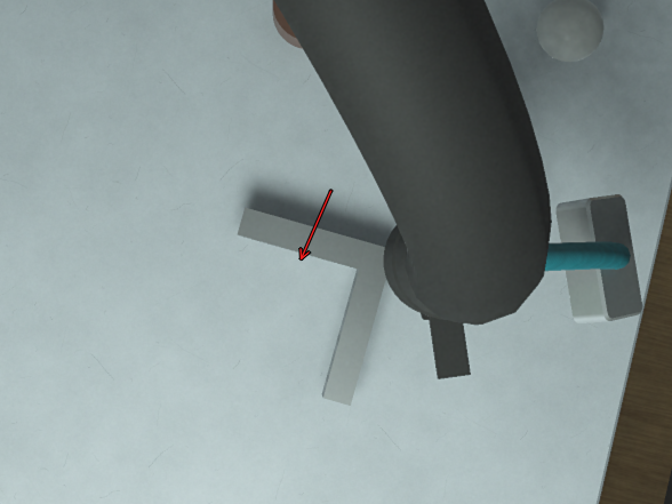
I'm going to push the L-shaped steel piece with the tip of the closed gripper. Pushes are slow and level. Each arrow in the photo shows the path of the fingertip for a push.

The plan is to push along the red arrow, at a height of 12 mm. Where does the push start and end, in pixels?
From [330, 190] to [301, 258]

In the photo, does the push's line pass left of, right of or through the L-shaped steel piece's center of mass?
Left of it

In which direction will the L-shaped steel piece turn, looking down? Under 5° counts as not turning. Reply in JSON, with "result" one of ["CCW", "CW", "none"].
{"result": "CCW"}
